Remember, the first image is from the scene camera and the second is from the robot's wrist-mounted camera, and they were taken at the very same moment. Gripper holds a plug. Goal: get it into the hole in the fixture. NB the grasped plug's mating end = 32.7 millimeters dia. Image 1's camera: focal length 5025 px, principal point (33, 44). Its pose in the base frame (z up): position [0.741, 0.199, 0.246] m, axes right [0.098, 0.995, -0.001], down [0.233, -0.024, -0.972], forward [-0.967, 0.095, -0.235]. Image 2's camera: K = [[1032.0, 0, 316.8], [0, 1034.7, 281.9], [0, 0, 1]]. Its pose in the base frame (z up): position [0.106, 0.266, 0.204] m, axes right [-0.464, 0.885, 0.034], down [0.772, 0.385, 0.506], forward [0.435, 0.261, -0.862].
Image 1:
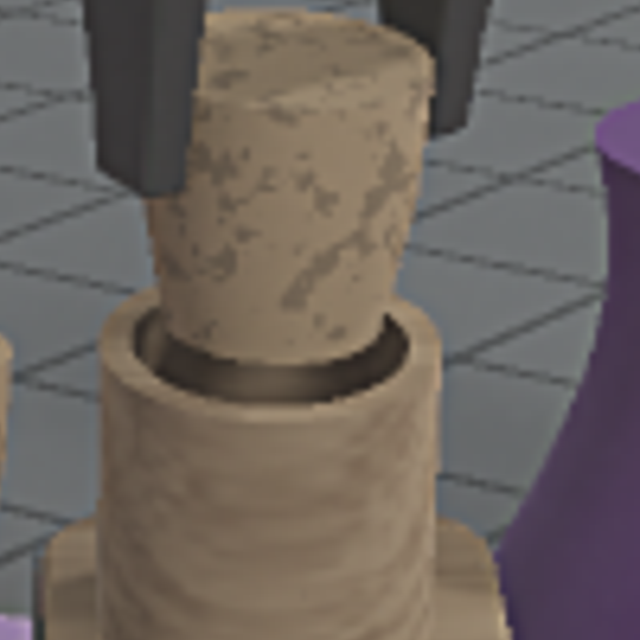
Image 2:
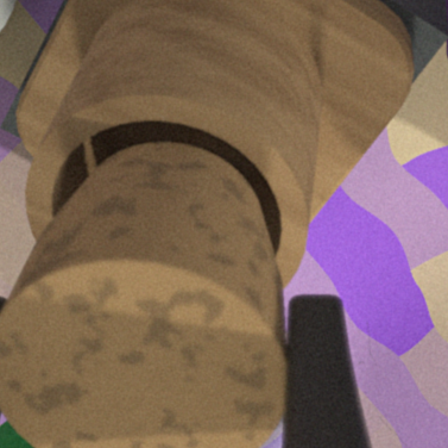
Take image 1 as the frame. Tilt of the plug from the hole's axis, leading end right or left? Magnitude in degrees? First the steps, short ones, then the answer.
Leading end at (271, 320)
30 mm back along its center line: (284, 84)
If it were straight, that would be at (277, 90)
The difference has a component of 6.7 px right
At about 8.57 px/mm, that's 6.7 / 8.57 = 0.8 mm
Its rear end leans asin(0.8 / 30) = 2° that way, so its leading end points left
So: Left, 2 deg

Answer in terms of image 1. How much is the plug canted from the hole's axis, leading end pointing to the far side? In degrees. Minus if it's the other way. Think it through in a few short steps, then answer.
If it were straight, the plug would be seen about 63° from end-on
It's seen about 67° from end-on
Its rear end leans 67 - 63 = 4° to the far side, so its leading end points to the near side
So: -4

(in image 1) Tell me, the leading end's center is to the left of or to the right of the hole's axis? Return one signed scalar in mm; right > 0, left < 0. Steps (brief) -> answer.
Leading end at (271, 320), hole at (270, 342)
Gap along the axis ≈ 2.1 mm
Pushed straight in, it lands at (271, 336)
Its miss has a component of 1.2 px right
Scale that way ≈ 8.41 px/mm
Offset = 1.2 / 8.41 = 0.1 mm
So: +0.1

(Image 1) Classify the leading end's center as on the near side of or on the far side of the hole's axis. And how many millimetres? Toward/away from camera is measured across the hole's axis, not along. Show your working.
Image 1: leading end at (271, 320), hole at (270, 342)
Image 2: leading end at (171, 223), hole at (166, 221)
Let g be the gap along the axis, d the offset away from image 1's camera, and s the offset to the right in image 1
s ≈ 0.1 mm
In image 1 it looks 2.6 mm out along the axis: 0.89 g + 0.45 d = 2.6
In image 2 it looks 0.1 mm out along the axis: 0.61 g - 0.76 d + 0.24 s = 0.1
Solving: g = 2.1 mm, d = 1.6 mm
So: Far side, 1.6 mm
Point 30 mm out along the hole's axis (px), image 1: (275, 112)
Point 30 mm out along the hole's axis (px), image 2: (124, 366)
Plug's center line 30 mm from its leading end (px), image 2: (142, 364)
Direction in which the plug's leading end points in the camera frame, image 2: [0.00, -0.60, 0.80]
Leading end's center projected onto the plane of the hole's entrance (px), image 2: (173, 215)

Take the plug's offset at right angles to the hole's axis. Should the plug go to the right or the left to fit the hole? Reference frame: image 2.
It should go to the left.
